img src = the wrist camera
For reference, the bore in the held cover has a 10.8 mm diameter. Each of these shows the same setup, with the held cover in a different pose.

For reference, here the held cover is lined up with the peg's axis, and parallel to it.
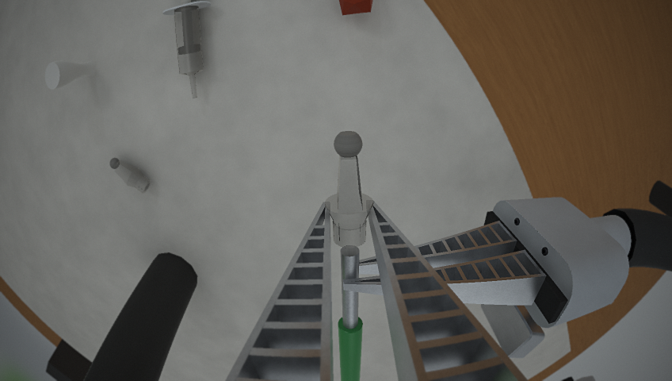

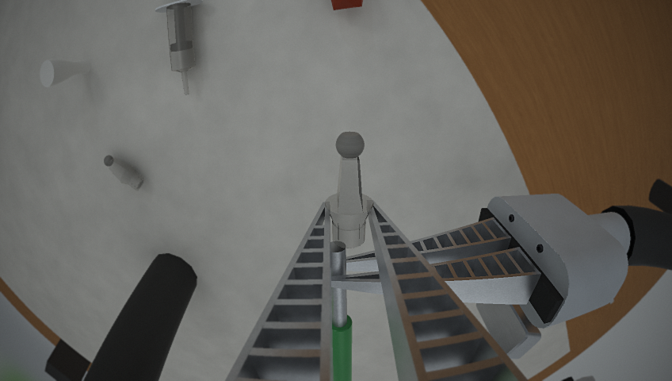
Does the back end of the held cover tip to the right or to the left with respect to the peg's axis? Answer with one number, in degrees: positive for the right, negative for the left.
1.6
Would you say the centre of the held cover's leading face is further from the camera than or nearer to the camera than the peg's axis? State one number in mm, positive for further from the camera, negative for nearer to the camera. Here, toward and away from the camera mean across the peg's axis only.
2
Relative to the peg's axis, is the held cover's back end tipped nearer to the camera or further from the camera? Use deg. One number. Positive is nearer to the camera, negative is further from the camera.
0.9
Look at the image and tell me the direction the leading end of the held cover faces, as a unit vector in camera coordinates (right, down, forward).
[0.01, 0.90, 0.44]

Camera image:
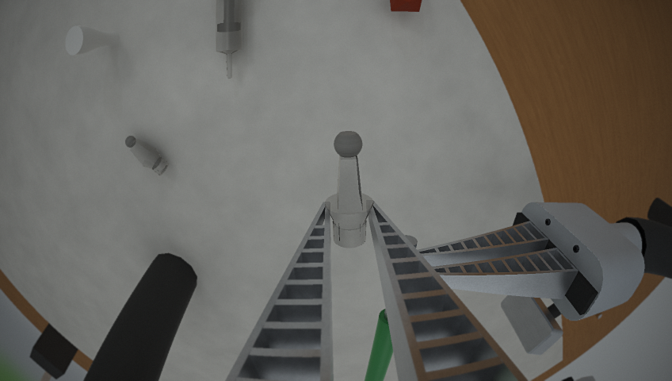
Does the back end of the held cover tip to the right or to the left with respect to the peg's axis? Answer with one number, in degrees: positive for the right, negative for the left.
-3.8
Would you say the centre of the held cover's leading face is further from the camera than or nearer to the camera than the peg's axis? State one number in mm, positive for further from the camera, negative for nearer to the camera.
-6
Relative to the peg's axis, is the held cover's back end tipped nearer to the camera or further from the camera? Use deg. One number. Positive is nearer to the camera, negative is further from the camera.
1.1
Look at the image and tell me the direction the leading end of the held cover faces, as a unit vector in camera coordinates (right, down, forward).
[0.03, 0.90, 0.43]
